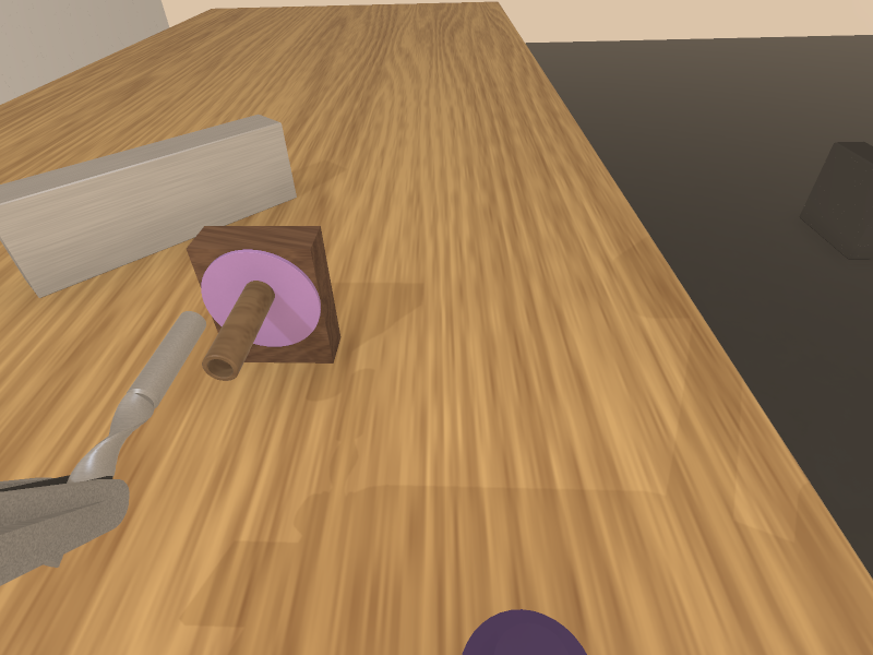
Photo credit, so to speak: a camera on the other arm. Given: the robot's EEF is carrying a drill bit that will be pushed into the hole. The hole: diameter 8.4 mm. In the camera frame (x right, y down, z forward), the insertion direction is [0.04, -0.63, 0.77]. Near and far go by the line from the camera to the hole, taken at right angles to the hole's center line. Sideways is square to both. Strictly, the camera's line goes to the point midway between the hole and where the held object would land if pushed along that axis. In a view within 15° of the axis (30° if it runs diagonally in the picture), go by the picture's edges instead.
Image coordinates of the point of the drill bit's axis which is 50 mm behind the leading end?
(103, 458)
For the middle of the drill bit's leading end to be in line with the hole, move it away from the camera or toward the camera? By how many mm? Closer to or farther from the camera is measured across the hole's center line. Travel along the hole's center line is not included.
away, 18.6 mm
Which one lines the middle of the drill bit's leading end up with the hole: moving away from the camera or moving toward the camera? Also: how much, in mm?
away, 18.6 mm
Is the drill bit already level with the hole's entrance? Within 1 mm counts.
no
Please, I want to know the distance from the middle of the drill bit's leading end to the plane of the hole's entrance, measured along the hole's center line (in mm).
2.9 mm
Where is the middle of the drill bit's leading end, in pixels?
(194, 319)
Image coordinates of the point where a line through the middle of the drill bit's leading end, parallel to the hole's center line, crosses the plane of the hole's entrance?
(198, 313)
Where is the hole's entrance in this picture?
(219, 368)
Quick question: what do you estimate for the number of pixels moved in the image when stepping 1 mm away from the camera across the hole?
2.0
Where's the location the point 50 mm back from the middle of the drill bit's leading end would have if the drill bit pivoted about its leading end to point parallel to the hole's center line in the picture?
(103, 458)
